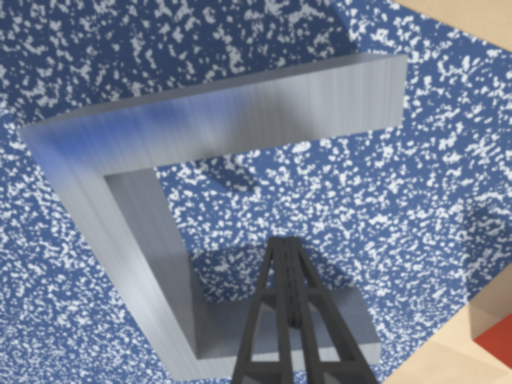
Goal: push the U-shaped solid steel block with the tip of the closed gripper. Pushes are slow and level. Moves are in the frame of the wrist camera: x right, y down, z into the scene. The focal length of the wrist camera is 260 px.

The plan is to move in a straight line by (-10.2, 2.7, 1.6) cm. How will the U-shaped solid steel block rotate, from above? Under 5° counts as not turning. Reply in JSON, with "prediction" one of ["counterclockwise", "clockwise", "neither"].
{"prediction": "neither"}
